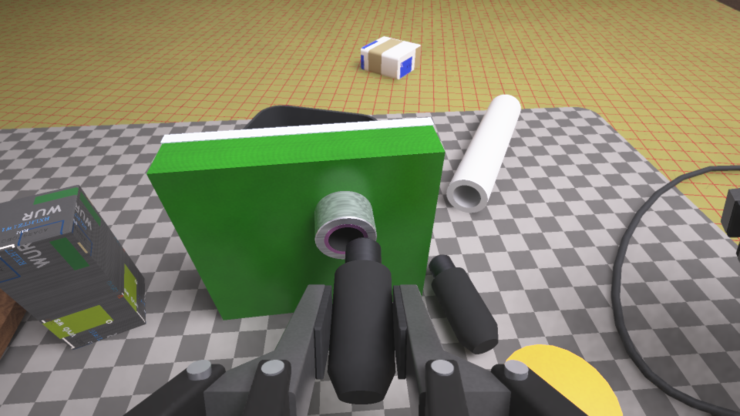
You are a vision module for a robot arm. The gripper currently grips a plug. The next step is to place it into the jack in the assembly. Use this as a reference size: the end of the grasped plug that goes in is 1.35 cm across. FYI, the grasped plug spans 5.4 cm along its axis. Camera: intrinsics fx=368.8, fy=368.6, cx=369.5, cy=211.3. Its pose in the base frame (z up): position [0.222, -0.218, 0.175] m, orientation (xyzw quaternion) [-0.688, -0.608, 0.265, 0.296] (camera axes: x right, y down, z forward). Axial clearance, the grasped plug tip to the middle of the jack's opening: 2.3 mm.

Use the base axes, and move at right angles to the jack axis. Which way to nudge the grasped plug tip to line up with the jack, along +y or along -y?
-y
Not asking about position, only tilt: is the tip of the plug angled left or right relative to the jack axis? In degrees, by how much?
7 degrees right
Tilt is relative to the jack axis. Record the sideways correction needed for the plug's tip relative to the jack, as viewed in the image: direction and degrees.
Left, 7°
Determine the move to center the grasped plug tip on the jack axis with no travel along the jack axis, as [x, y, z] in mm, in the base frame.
[0.0, -6.3, 1.3]
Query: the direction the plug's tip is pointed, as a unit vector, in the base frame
[-0.99, 0.12, 0.08]
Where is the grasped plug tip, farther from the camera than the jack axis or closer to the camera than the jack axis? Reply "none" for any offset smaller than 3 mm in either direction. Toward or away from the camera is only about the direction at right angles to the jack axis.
none
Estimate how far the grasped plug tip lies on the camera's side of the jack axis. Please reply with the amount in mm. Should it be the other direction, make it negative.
-1.6
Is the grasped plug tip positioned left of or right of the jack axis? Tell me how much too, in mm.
6.3 mm right
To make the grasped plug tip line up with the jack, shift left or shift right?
left
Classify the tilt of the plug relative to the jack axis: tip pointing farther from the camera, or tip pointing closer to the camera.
closer
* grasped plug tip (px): (363, 244)
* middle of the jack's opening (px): (346, 239)
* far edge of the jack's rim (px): (348, 251)
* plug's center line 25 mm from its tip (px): (362, 304)
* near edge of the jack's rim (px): (344, 227)
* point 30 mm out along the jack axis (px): (353, 307)
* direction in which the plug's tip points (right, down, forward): [0.00, -0.74, 0.67]
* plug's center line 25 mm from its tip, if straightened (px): (371, 300)
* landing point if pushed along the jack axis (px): (362, 240)
